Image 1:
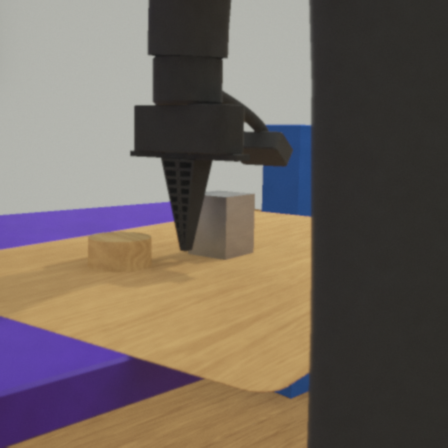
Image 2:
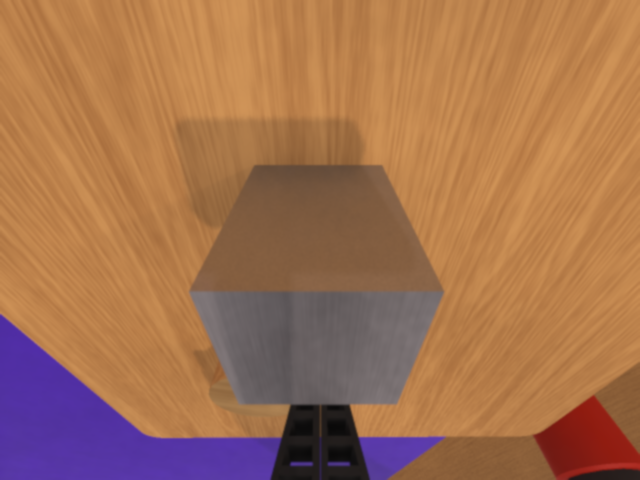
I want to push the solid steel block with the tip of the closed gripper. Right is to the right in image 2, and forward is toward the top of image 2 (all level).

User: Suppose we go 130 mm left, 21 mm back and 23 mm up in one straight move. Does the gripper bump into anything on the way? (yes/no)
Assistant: no
